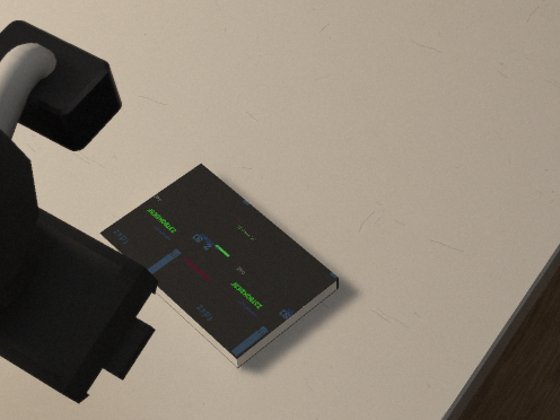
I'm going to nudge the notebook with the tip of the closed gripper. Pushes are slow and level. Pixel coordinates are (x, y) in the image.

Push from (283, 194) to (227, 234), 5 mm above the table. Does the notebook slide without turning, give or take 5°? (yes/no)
no
